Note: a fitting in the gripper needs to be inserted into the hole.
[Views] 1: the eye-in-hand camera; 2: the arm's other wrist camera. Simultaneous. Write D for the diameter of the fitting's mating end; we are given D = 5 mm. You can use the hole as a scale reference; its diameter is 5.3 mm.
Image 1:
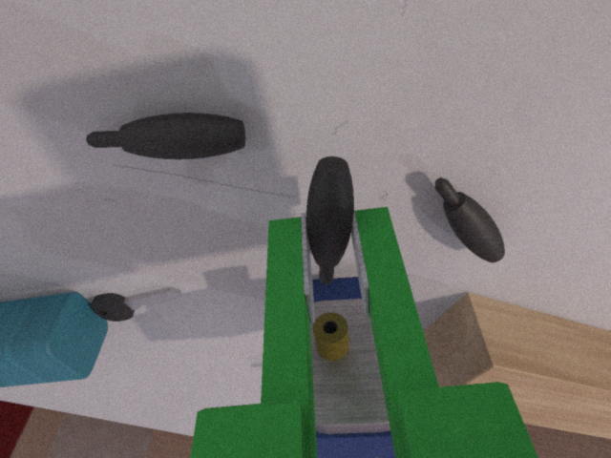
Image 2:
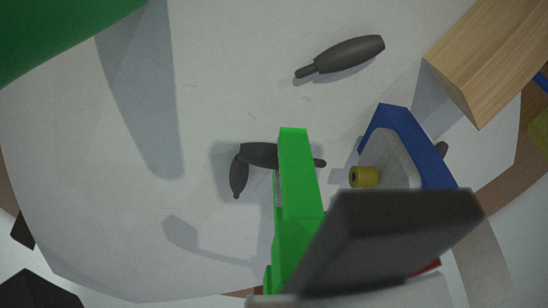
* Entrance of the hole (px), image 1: (330, 327)
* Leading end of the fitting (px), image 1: (325, 281)
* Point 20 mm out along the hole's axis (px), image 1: (326, 293)
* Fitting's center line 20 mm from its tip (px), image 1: (328, 239)
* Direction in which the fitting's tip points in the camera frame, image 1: [0.00, 0.73, 0.68]
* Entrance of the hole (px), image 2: (353, 177)
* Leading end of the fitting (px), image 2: (325, 164)
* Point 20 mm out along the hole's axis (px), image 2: (319, 176)
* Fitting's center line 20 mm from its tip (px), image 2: (290, 159)
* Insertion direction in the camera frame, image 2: [0.99, 0.05, 0.13]
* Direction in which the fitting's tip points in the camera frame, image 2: [0.97, 0.15, 0.18]
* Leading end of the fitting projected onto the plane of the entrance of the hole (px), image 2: (349, 165)
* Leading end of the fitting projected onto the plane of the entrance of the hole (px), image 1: (328, 305)
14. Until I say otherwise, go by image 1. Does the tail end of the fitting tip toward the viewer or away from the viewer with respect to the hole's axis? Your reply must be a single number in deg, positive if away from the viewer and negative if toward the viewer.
2
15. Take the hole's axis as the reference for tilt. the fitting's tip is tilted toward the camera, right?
yes
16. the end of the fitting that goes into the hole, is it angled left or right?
left
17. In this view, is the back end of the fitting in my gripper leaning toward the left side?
No
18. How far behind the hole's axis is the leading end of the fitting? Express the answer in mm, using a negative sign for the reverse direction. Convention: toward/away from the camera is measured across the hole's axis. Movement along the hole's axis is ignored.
8.9
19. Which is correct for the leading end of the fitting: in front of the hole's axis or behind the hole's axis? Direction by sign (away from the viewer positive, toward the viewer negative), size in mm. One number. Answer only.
8.9
